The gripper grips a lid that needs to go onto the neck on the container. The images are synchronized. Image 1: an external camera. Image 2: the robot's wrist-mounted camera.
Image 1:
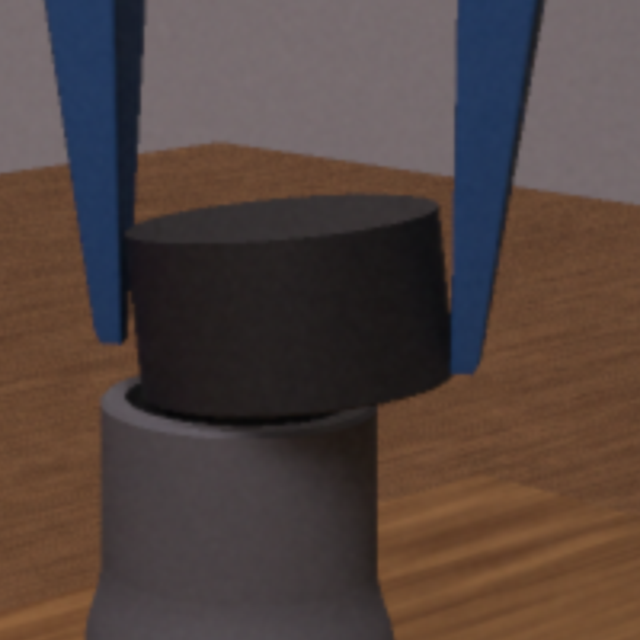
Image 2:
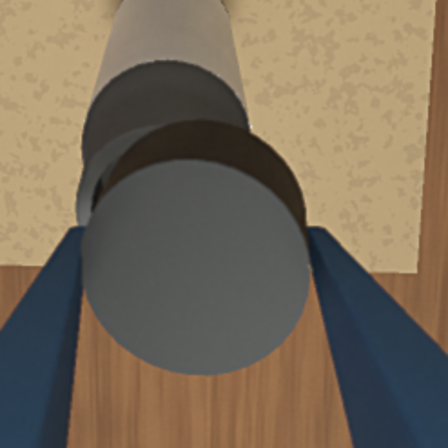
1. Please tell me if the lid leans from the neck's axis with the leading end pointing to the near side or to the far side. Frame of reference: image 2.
far side
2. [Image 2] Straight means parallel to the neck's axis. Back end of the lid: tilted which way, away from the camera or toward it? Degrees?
Toward the camera, 2°
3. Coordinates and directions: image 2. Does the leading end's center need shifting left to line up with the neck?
yes
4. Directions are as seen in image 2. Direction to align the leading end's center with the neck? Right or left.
left
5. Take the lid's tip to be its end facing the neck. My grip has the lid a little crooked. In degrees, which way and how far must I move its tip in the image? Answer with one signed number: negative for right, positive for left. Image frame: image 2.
6°
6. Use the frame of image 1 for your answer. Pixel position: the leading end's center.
[297, 382]
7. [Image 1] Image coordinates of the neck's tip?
[237, 397]
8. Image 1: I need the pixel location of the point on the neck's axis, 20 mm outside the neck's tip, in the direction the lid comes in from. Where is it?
[236, 211]
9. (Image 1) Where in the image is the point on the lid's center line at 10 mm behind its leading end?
[287, 288]
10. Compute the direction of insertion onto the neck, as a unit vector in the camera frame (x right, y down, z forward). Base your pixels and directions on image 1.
[0.01, 1.00, 0.08]
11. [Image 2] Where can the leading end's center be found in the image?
[203, 217]
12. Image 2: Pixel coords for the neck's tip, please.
[163, 211]
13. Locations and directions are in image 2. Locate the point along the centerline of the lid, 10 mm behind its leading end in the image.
[197, 245]
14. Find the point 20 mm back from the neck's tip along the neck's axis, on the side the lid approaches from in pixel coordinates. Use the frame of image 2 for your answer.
[161, 275]
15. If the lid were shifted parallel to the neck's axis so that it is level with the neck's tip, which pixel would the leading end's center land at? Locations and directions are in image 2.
[203, 211]
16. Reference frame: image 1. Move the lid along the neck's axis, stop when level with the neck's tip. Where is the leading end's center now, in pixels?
[297, 400]
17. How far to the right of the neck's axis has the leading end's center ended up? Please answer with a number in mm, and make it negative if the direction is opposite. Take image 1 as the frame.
6
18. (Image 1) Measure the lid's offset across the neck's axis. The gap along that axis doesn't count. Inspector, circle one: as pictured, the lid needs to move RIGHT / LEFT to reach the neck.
Left
